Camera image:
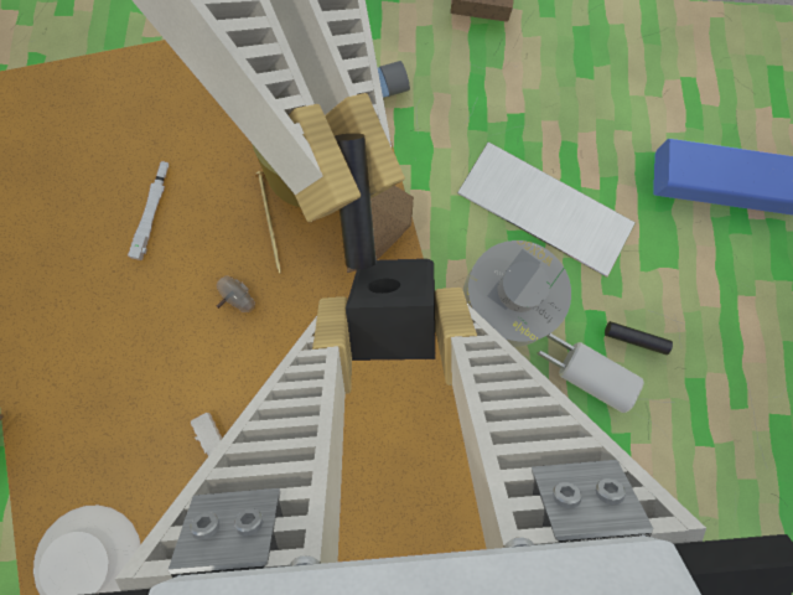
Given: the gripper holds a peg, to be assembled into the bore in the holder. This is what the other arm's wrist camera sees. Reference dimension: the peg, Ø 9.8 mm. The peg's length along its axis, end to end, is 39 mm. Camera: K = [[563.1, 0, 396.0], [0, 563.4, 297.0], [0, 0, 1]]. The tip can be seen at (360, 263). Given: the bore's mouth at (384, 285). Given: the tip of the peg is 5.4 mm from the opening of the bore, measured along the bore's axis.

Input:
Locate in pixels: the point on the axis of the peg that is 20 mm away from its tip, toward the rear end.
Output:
(354, 202)

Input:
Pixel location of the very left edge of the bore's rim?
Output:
(367, 287)

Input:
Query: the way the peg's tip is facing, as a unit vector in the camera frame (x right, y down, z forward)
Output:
[0.06, 0.88, 0.47]

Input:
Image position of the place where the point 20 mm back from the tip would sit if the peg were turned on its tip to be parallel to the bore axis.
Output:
(354, 202)

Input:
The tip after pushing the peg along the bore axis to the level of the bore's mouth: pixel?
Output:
(362, 278)

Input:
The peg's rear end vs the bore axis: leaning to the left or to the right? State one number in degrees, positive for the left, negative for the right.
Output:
0

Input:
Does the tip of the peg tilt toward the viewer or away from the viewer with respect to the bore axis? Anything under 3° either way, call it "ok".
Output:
ok

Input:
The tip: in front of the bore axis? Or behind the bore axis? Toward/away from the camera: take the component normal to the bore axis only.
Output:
Behind

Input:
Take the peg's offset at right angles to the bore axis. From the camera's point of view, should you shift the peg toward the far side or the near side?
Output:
The near side
